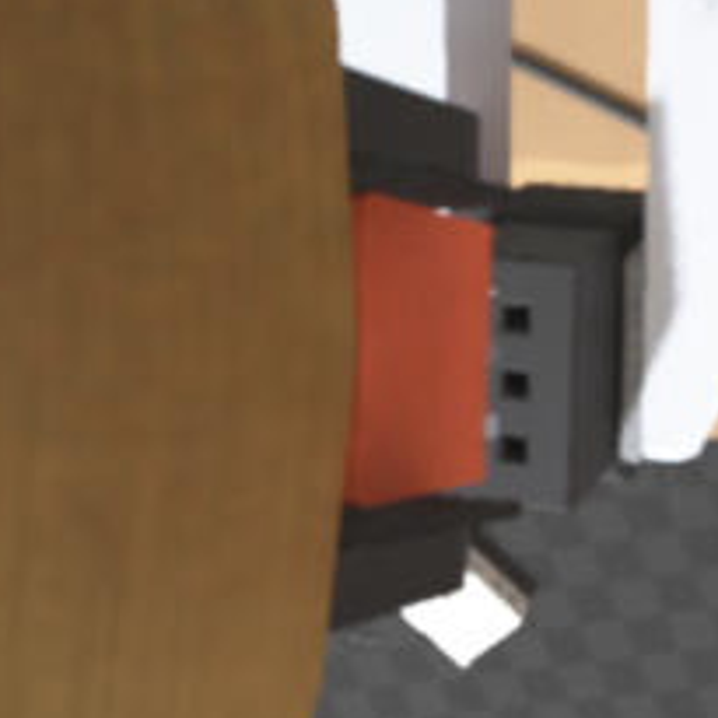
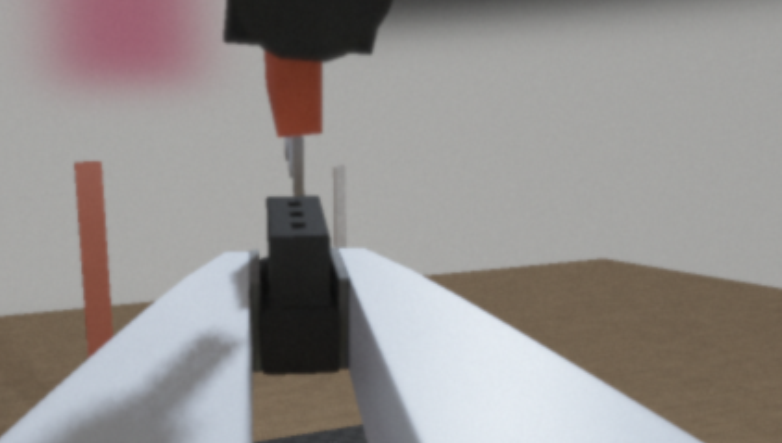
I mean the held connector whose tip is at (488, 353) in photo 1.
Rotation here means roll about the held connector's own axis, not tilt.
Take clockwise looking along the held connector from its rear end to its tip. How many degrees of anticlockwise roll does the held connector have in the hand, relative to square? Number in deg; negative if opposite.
0

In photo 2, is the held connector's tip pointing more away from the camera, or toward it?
away

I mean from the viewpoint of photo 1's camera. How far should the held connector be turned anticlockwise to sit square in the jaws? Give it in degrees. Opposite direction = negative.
0
